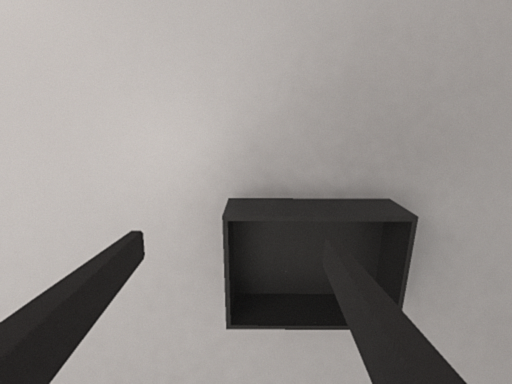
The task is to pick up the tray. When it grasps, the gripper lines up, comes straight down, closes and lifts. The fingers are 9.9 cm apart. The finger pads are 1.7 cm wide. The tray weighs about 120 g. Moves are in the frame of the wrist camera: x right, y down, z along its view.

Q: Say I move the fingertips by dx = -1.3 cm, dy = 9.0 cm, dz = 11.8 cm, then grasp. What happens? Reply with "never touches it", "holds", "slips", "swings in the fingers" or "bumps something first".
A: never touches it

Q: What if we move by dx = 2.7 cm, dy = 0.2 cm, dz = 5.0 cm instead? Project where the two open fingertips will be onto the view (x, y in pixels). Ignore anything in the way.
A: (208, 233) and (343, 238)

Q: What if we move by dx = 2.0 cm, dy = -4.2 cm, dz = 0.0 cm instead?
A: (179, 167) and (359, 174)

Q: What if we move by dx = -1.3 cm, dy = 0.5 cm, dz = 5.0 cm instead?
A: (154, 237) and (289, 242)

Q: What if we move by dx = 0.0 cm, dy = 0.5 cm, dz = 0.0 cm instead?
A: (143, 252) and (323, 259)

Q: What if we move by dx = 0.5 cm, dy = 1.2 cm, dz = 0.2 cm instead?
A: (154, 264) and (331, 271)

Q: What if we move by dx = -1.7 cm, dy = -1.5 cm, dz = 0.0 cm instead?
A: (113, 216) and (293, 223)

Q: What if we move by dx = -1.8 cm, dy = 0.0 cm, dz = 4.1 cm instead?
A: (142, 232) and (283, 238)

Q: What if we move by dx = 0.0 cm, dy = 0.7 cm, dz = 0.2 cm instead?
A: (145, 255) and (323, 261)
